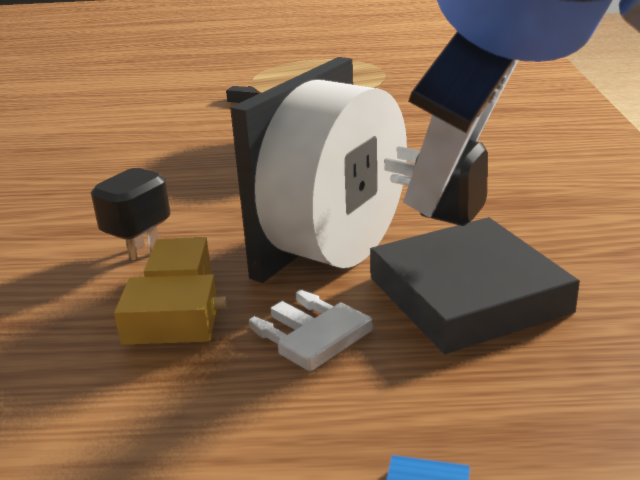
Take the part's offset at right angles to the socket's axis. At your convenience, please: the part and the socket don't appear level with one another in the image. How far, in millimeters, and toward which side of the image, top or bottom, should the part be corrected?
Toward the bottom, 7.0 mm
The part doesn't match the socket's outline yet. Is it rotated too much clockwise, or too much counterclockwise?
It's rotated too much counterclockwise.
